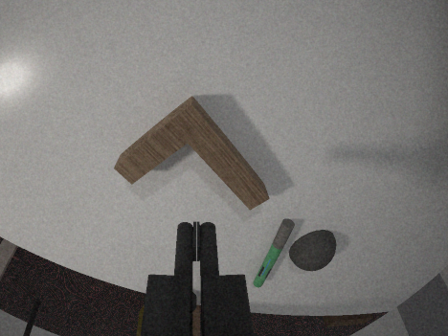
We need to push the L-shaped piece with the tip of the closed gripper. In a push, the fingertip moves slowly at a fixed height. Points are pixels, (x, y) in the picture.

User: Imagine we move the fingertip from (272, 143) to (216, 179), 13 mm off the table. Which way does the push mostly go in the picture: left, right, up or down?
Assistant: left

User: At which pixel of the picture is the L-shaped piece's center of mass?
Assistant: (197, 154)

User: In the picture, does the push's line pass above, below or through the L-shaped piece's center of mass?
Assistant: Below it

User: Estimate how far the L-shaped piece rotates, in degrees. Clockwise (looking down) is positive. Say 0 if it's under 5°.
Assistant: 29
